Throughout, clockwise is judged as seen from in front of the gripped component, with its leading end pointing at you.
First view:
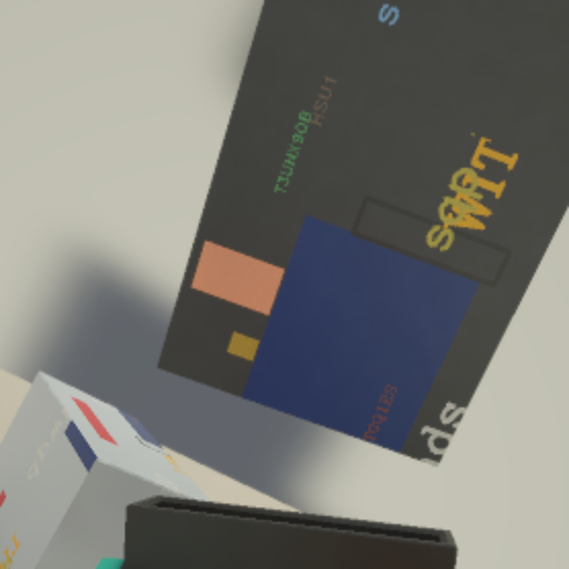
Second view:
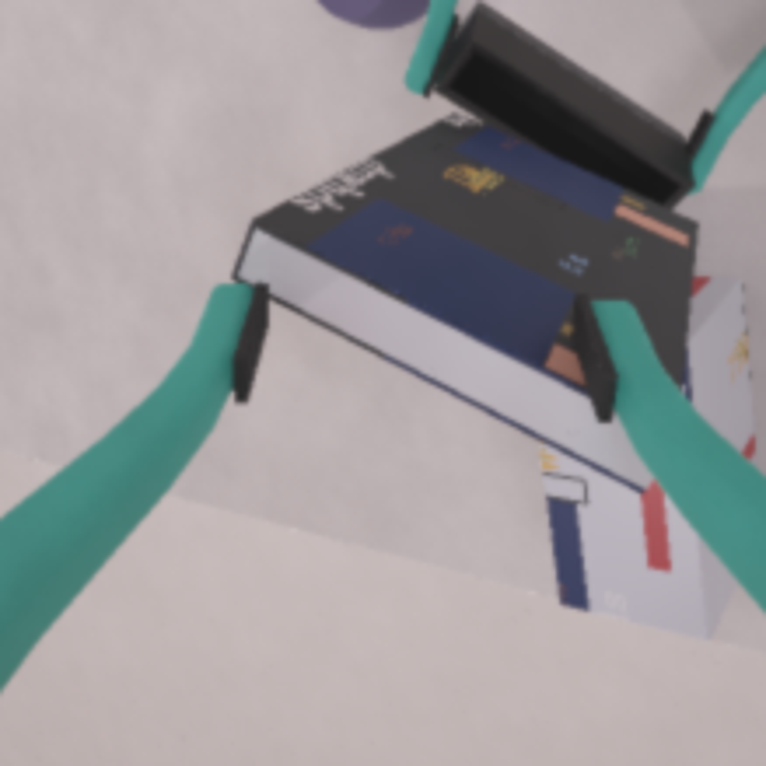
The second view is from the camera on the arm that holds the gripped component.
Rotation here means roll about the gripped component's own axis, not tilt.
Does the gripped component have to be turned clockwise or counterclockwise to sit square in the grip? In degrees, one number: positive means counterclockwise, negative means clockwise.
-19.9
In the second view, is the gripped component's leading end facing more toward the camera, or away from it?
away
